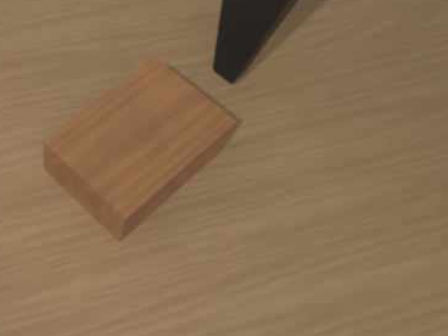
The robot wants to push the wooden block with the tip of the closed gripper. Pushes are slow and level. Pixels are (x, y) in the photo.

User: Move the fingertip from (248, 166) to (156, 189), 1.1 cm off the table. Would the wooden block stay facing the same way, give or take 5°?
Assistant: No

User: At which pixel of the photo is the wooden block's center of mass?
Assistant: (137, 146)

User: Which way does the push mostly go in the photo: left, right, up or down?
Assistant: left
